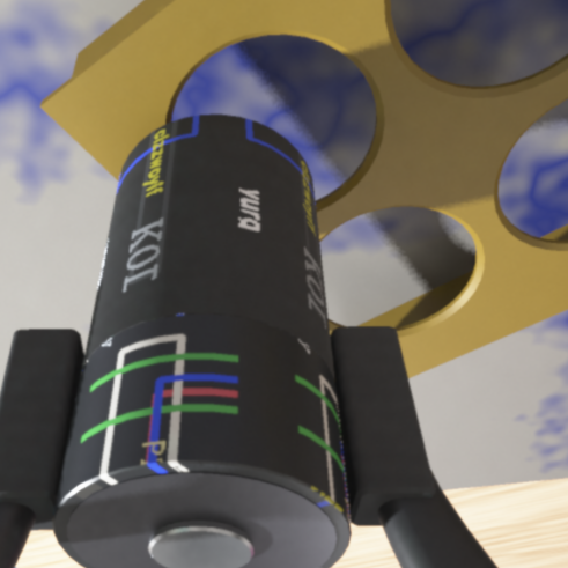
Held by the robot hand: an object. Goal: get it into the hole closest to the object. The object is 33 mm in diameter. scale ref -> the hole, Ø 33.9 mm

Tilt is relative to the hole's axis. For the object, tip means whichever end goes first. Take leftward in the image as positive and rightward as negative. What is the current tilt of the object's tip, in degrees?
-2°
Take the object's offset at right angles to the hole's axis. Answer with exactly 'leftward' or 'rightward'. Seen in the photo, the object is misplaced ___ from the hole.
leftward
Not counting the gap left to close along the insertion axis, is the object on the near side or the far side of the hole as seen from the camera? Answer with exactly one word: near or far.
far
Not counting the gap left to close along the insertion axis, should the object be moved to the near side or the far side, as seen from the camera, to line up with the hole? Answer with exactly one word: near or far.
near
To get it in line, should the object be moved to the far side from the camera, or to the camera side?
To the camera side, 8.5 mm.
